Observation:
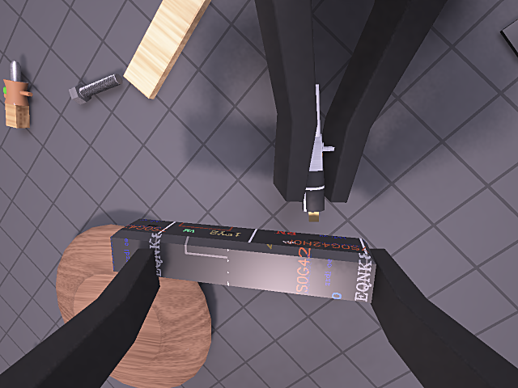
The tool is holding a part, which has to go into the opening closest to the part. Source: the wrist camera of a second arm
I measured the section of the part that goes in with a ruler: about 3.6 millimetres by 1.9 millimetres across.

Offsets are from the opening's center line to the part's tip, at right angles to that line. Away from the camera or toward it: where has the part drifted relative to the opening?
Away from it

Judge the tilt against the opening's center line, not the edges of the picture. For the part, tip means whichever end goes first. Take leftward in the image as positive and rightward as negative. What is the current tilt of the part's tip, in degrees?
-6°

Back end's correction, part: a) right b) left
a

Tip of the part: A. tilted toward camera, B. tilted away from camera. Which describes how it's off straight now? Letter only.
B

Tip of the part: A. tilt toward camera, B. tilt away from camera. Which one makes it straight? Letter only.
A
